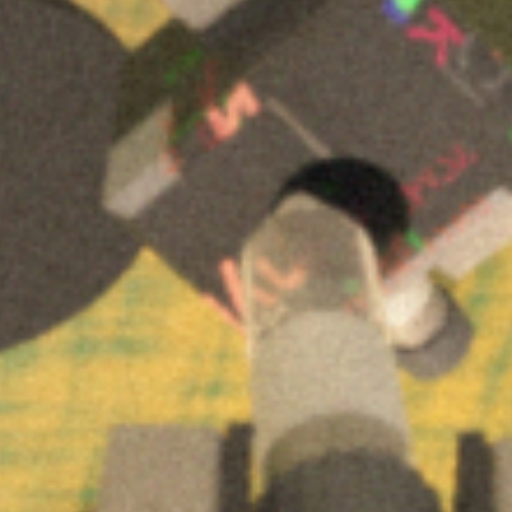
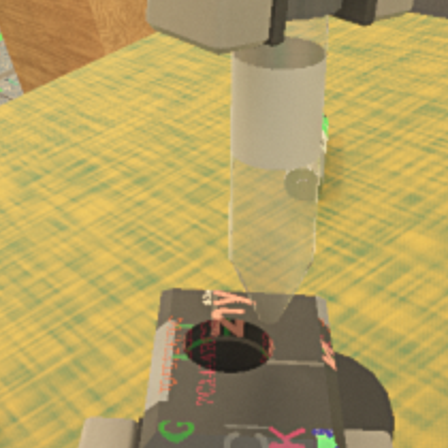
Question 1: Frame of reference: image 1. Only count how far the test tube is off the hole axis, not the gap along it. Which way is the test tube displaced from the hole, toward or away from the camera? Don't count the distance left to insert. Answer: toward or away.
toward
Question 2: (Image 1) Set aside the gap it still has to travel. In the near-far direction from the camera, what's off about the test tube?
It's too near the camera.
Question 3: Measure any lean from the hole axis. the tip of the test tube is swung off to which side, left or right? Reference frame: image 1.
left
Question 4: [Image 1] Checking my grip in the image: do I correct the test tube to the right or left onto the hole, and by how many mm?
Right, 4.3 mm
